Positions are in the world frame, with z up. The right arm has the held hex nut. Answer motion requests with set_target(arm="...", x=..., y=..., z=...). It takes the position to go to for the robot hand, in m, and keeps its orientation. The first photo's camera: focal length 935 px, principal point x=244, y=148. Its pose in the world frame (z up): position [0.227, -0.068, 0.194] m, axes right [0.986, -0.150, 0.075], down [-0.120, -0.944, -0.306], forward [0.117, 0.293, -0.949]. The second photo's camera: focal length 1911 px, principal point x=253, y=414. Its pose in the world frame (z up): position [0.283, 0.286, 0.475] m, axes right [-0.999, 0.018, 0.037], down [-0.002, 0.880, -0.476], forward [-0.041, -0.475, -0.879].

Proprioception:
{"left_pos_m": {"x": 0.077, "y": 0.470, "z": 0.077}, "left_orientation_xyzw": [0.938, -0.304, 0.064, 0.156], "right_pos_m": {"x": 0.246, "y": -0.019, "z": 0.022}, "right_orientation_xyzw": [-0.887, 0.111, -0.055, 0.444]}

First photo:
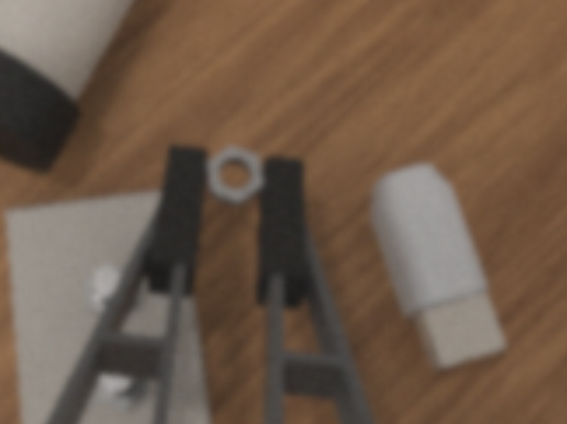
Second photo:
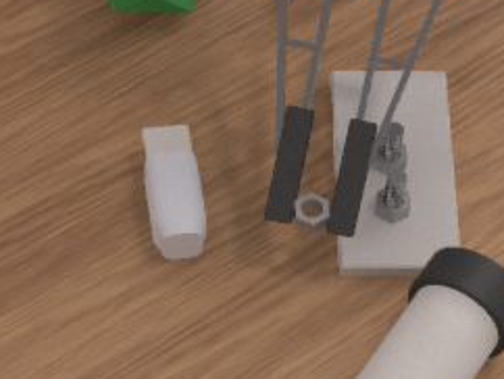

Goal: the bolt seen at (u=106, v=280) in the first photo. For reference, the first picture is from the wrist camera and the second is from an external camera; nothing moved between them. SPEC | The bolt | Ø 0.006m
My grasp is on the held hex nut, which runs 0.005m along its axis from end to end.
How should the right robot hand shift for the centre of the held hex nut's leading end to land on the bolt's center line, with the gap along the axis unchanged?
set_target(arm="right", x=0.220, y=-0.034, z=0.022)

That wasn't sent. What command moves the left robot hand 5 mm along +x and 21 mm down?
set_target(arm="left", x=0.082, y=0.470, z=0.056)
